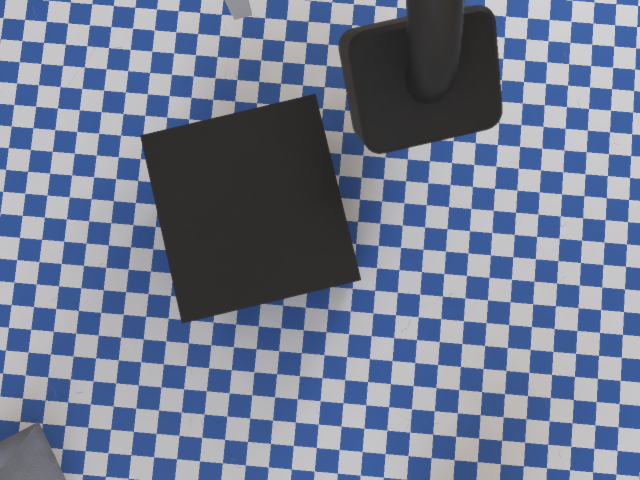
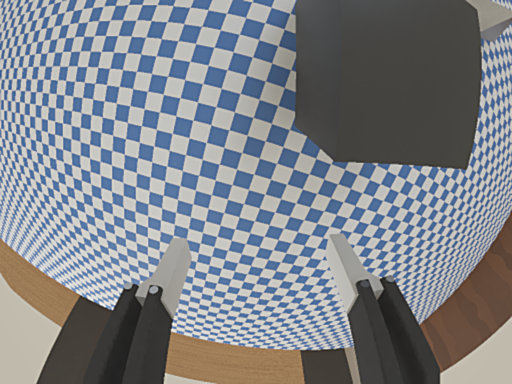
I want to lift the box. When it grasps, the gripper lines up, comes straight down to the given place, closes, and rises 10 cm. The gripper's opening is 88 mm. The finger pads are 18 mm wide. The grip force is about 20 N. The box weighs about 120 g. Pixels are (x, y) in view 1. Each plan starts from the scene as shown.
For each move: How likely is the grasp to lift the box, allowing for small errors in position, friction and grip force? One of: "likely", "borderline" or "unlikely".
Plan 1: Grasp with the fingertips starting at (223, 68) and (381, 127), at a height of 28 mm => unlikely
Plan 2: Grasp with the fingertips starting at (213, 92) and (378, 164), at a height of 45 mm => unlikely
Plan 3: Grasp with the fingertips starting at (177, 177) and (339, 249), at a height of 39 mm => unlikely
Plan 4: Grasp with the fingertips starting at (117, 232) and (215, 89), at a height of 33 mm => unlikely
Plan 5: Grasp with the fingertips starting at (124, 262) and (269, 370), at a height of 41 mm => unlikely
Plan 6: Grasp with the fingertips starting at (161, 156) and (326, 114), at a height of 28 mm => likely
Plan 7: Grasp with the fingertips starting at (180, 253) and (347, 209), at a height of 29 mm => likely
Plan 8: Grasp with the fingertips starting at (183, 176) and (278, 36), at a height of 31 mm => unlikely
